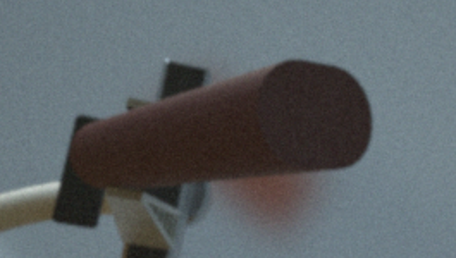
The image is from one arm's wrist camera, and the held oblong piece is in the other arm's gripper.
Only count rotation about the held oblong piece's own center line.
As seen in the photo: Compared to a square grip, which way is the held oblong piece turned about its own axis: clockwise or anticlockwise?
anticlockwise
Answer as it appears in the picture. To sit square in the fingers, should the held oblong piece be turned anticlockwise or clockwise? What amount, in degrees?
clockwise, 13°
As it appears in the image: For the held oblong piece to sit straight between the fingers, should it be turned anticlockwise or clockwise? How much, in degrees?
clockwise, 13°
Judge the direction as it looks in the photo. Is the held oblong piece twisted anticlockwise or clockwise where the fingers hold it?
anticlockwise
